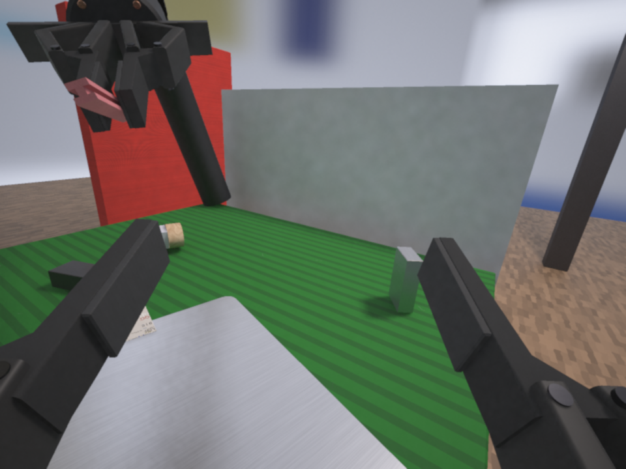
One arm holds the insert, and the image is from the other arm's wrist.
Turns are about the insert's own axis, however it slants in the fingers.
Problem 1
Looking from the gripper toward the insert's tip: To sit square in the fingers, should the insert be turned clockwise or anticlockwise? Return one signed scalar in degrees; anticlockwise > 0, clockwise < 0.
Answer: 14
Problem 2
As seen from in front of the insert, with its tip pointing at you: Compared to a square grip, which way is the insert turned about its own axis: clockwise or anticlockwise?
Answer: anticlockwise
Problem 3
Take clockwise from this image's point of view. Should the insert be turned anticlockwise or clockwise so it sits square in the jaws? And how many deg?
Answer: clockwise, 14°
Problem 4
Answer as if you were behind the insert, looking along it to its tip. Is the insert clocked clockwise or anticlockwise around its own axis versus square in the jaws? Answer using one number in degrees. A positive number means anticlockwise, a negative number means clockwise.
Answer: -14
